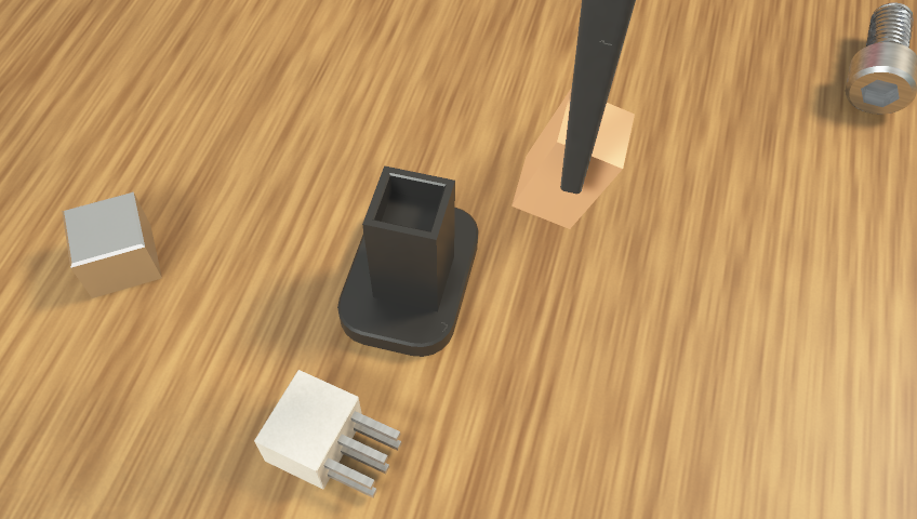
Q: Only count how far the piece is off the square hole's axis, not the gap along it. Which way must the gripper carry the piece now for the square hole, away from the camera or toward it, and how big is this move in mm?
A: Away from the camera, 24.1 mm.

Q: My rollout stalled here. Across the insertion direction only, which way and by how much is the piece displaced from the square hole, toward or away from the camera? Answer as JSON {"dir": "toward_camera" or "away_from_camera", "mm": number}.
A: {"dir": "toward_camera", "mm": 24.1}

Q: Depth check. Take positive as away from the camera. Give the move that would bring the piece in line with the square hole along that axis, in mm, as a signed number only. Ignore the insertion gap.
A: +24.1

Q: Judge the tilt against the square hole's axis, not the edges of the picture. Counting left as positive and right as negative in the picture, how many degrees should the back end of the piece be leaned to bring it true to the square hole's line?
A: 15°

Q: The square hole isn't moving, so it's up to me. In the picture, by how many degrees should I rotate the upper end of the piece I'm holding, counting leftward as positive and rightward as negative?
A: 15°

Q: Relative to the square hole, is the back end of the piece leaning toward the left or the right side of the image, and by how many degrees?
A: Toward the right side, 15 degrees

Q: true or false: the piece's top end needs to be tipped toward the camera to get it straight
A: false

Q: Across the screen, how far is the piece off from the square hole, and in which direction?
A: 36.1 mm to the right

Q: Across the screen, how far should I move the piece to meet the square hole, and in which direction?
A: 36.1 mm to the left
